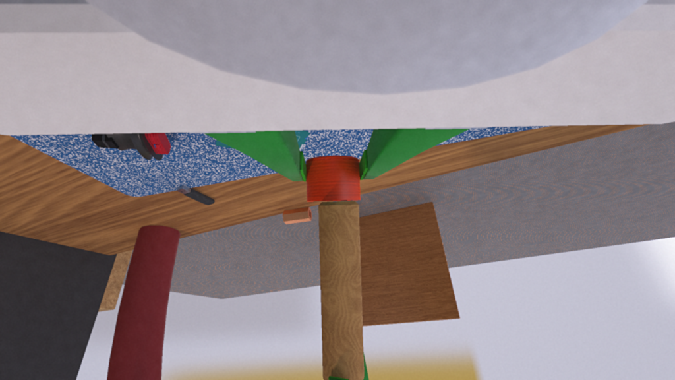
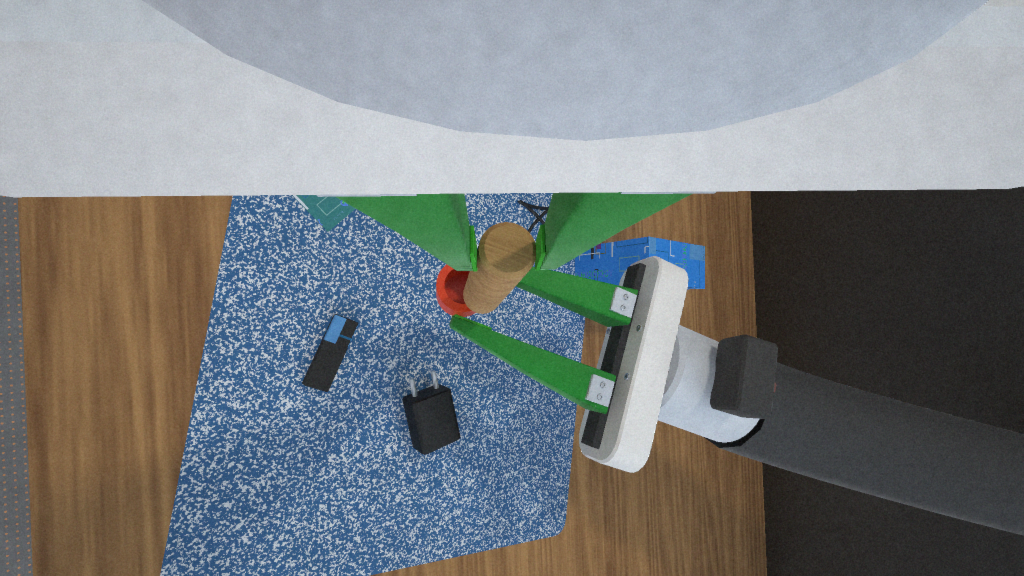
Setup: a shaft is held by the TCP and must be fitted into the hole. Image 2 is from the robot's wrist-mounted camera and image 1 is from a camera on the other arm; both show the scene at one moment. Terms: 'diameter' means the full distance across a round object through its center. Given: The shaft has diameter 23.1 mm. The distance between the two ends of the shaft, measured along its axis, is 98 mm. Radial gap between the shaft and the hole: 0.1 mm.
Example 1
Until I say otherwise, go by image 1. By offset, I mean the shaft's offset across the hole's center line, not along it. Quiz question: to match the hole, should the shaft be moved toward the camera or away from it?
Away from it
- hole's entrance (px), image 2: (463, 285)
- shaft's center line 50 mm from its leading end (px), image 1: (341, 290)
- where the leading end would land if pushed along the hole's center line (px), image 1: (338, 200)
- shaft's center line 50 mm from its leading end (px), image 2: (492, 276)
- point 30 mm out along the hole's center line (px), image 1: (335, 249)
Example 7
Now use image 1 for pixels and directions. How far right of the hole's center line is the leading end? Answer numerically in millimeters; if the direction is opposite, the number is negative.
2.8
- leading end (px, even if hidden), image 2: (482, 295)
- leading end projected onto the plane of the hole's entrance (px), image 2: (481, 295)
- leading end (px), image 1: (338, 201)
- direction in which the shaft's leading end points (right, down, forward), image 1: [-0.03, -1.00, 0.05]
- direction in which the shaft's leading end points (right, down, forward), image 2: [-0.17, 0.20, 0.96]
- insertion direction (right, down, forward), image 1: [-0.03, -1.00, 0.05]
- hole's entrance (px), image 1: (333, 200)
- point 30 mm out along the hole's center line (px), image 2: (467, 273)
